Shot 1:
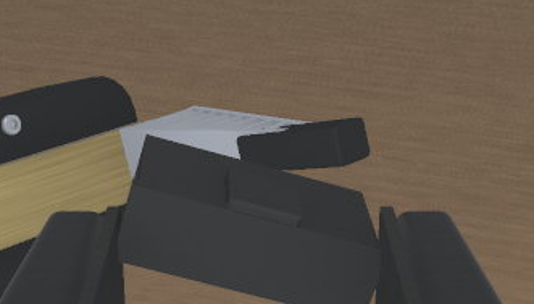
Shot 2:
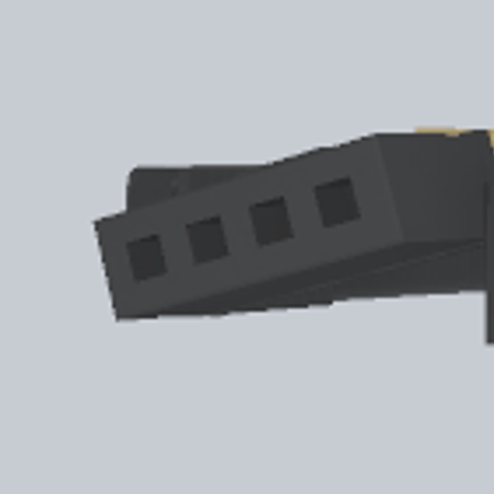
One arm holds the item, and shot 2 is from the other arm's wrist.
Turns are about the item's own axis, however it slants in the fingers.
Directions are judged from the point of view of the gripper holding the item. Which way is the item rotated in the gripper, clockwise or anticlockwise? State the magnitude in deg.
17° clockwise
